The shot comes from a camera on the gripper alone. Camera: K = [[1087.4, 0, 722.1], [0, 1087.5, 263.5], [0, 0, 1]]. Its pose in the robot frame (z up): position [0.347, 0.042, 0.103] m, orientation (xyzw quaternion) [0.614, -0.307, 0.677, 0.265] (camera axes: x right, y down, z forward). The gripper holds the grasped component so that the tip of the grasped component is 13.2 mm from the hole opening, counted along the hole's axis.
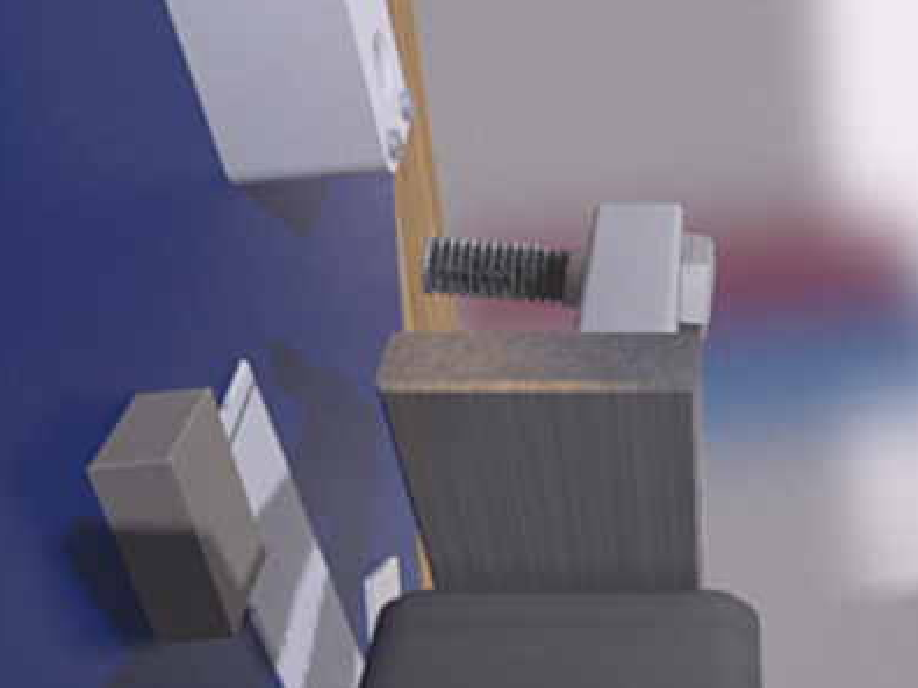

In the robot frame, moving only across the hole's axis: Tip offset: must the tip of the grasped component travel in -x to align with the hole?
No

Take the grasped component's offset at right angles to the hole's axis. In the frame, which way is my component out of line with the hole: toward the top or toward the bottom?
bottom

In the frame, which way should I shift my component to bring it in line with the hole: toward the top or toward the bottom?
top

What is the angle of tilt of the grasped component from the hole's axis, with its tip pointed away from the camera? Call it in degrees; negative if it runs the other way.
0

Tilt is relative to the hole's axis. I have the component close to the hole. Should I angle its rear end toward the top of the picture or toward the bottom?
Top

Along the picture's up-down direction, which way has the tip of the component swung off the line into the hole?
Upward

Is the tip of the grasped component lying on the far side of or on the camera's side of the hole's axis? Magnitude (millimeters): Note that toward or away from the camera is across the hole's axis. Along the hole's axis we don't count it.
Camera's side, 44.2 mm

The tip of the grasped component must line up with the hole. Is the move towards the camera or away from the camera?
Away

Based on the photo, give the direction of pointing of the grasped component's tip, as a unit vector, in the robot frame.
[0.13, 0.15, -0.98]

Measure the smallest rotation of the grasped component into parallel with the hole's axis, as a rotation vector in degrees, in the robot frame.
[-9, 7, 0]

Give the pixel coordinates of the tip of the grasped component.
(427, 263)

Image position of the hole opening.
(383, 65)

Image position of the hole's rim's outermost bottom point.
(386, 94)

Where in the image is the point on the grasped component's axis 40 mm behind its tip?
(681, 289)

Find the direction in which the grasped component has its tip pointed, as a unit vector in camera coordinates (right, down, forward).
[-0.99, -0.11, -0.09]

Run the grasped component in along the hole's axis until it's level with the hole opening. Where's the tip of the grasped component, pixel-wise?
(341, 271)

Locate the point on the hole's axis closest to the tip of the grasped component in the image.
(452, 59)
